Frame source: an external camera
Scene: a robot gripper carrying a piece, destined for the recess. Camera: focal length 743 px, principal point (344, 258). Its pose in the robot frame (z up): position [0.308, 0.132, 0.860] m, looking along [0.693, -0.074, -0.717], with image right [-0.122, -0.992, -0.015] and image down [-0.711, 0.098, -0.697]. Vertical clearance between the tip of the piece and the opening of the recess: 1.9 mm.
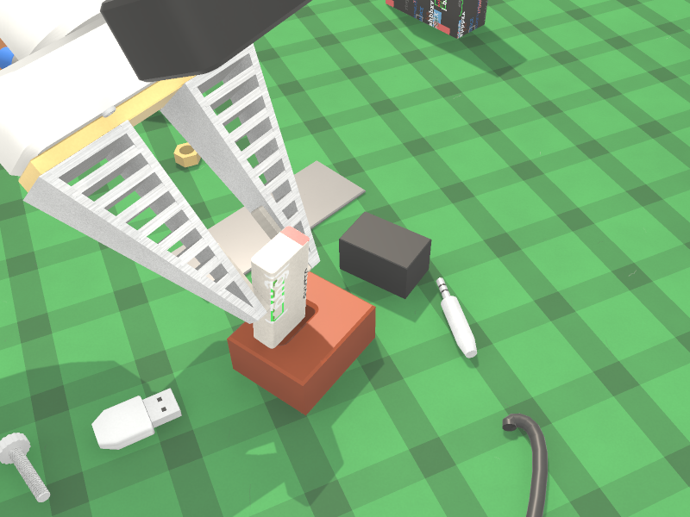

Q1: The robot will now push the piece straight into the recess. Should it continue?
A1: Not yet. Swing the piece's tail end 4 deg left and 5 deg to the far side, pivoting on its tip. Move the piece 3.9 mm right and 4.1 mm to the far side. Then push it straight in.

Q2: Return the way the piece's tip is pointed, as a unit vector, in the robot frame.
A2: [0.08, 0.08, -0.99]

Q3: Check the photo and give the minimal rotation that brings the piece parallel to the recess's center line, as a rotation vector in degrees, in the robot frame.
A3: [-5, 5, 0]

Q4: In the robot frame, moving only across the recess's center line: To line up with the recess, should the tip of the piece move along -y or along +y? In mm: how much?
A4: -y, 3.8 mm

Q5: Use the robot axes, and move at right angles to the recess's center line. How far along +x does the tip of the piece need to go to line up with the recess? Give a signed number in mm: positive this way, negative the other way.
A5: 4.2

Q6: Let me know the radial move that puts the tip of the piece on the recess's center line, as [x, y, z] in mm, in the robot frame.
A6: [4.2, -3.8, 0.0]

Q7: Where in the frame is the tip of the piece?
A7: (279, 325)

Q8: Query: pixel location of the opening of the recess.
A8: (288, 319)

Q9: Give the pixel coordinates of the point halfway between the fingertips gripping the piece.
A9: (285, 291)

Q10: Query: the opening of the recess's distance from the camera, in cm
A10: 30.7 cm

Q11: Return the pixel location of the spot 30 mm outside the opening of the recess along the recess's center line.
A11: (283, 269)

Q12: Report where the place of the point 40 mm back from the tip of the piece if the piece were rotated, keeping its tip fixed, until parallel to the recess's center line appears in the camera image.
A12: (271, 256)

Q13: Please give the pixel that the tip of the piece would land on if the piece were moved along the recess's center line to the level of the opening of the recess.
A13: (280, 328)
